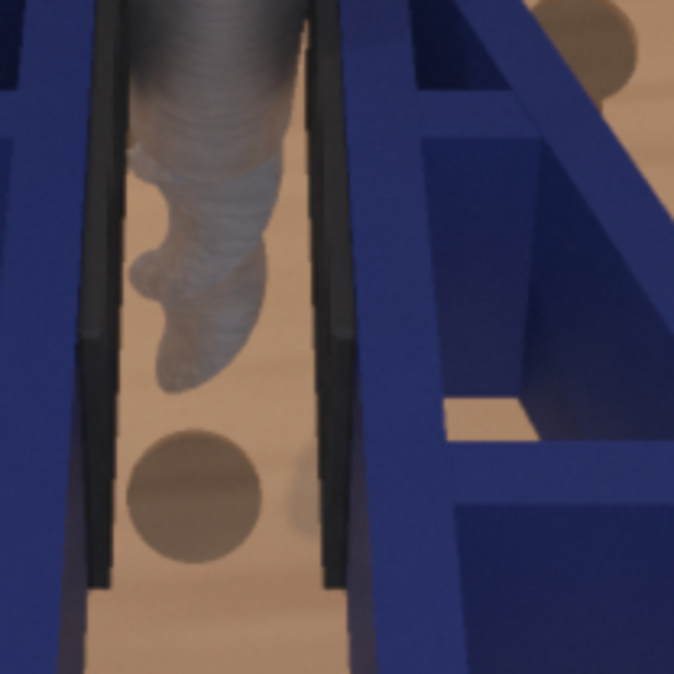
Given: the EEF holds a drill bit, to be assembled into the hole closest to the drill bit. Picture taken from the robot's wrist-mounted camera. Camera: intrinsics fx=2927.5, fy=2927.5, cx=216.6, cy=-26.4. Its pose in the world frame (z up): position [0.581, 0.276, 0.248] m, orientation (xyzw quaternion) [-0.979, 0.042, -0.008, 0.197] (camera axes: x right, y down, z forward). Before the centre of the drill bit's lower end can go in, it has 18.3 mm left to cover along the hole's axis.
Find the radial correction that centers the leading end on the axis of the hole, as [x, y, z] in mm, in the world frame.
[-0.7, -7.6, 0.0]
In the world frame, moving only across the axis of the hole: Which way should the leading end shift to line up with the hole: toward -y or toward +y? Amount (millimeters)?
-y, 7.6 mm
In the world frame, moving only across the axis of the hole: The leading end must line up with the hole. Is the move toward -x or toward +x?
-x
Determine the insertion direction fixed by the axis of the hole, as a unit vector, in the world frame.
[0.00, 0.00, -1.00]
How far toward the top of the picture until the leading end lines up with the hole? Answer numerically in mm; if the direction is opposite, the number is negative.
-7.6
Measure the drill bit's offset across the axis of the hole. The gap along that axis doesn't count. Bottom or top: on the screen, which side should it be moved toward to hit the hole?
bottom
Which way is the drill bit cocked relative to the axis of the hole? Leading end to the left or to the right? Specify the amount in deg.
left, 2°
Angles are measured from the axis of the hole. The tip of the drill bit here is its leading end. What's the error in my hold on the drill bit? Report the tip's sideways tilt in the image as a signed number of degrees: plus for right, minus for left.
-2°
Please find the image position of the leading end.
(193, 335)
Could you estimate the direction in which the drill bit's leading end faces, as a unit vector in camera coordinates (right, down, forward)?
[-0.03, 0.39, 0.92]
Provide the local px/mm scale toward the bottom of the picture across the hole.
12.8
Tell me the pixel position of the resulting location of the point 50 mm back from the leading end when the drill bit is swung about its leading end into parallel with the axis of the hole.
(186, 95)
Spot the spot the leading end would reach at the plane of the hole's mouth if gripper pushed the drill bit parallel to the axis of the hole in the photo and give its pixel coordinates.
(195, 399)
